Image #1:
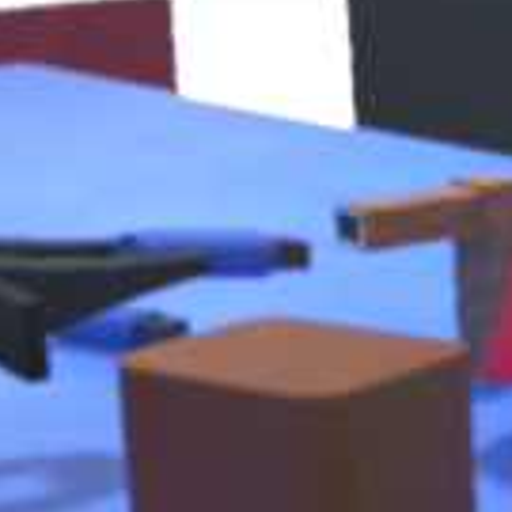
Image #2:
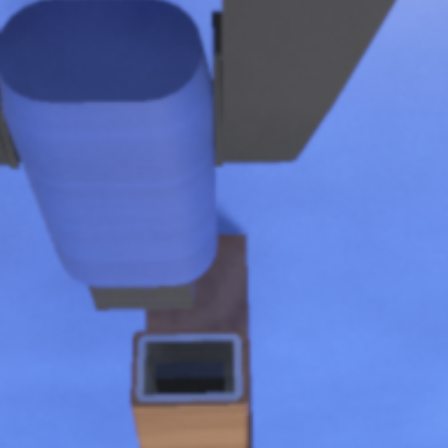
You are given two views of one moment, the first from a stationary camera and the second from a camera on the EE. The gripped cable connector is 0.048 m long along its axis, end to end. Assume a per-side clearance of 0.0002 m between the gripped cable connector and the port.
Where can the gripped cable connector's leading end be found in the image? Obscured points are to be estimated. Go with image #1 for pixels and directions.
(300, 253)
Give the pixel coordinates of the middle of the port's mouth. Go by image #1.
(348, 228)
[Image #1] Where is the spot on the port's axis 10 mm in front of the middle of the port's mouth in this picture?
(315, 233)
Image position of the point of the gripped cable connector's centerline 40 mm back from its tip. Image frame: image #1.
(158, 254)
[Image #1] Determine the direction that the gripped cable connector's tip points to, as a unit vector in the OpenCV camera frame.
[0.89, -0.04, 0.45]
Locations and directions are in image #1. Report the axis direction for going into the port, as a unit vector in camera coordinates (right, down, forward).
[0.89, -0.17, 0.42]
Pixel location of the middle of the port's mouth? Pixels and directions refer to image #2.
(189, 367)
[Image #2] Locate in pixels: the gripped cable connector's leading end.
(145, 281)
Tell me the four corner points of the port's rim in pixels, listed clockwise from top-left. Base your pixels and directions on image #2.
(145, 341), (234, 339), (235, 393), (143, 395)
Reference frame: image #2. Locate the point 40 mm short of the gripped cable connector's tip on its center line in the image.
(110, 103)
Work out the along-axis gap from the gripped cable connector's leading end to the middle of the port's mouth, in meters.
0.0170 m
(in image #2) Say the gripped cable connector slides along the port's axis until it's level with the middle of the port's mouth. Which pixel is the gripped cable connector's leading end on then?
(154, 344)
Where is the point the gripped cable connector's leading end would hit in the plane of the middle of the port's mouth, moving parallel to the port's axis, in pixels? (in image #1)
(358, 244)
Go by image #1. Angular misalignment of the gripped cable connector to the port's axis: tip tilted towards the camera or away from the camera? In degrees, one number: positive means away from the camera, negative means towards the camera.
2
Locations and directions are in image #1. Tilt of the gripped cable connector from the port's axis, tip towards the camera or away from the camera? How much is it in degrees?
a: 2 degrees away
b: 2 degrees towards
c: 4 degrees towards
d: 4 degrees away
a
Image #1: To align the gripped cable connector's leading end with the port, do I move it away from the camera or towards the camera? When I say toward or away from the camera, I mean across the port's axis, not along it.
Away
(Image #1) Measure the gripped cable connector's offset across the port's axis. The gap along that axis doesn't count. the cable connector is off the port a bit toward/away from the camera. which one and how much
toward, 4.0 mm
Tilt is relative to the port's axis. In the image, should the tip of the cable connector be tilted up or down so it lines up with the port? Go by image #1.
up
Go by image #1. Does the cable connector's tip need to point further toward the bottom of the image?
No
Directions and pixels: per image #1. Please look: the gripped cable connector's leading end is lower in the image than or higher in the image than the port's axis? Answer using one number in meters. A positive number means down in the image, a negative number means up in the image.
0.0045
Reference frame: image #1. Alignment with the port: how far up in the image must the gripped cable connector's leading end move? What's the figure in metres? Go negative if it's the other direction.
0.0045
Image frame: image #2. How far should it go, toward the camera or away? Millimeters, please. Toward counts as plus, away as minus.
+4.1 mm
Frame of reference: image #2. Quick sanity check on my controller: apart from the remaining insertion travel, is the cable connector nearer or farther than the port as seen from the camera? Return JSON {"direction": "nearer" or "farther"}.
{"direction": "farther"}
